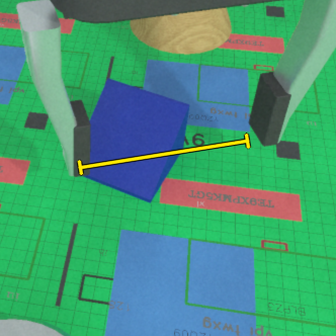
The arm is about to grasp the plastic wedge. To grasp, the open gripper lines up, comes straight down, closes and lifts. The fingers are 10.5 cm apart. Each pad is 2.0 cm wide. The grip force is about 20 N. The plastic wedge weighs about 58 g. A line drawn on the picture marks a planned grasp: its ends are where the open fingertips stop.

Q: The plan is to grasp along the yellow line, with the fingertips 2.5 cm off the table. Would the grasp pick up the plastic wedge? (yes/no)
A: no
